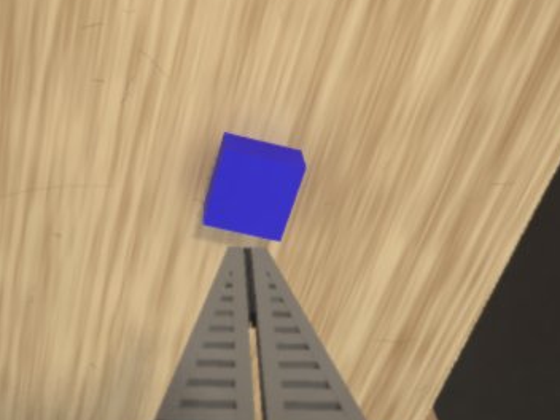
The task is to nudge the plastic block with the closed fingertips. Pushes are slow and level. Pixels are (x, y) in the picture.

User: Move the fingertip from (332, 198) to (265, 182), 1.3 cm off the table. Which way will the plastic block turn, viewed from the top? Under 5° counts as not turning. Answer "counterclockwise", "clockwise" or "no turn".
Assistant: counterclockwise
